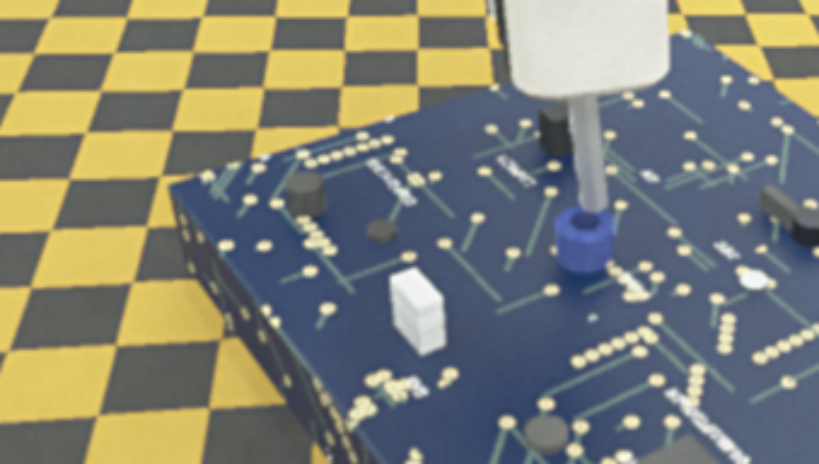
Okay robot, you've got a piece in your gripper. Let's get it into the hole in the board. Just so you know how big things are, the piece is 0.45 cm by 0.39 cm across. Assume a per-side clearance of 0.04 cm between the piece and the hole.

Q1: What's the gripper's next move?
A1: Tilt the piece's rear end 6 degrees right and 4 degrees away from the camera, pivoting on its leading end. Roll it 23 degrees counterclockwise, as seen from its rear end. Move the piece 1.3 mm left and 3.1 mm toward the camera. Then slide it straight in.
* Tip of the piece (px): (594, 205)
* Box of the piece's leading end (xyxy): [581, 196, 607, 213]
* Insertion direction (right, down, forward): [-0.09, 0.77, 0.63]
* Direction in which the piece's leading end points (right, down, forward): [0.01, 0.72, 0.69]
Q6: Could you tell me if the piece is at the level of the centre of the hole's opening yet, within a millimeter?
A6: Yes
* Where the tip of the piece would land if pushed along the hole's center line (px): (594, 209)
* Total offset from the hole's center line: 3.4 mm
